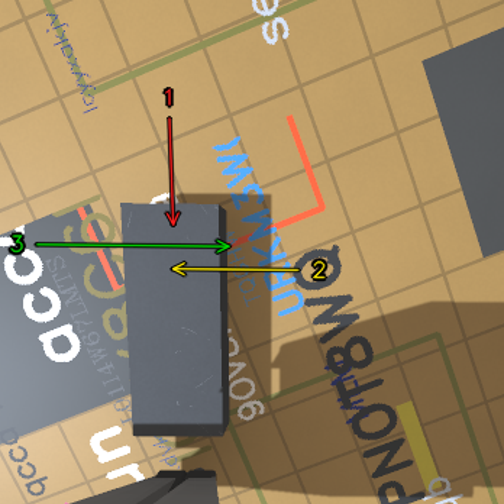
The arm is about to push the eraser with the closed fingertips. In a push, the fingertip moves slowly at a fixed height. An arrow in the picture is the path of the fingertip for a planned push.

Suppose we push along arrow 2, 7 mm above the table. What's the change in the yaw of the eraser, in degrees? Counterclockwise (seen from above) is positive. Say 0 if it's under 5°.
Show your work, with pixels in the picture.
The push goes from [298, 270] to [173, 268].
In the picture, it goes mostly left.
The center of mass is at [180, 322].
The push's line passes above the center of mass.
Pushing left, above the center of mass, turns it counterclockwise.
Answer: 34
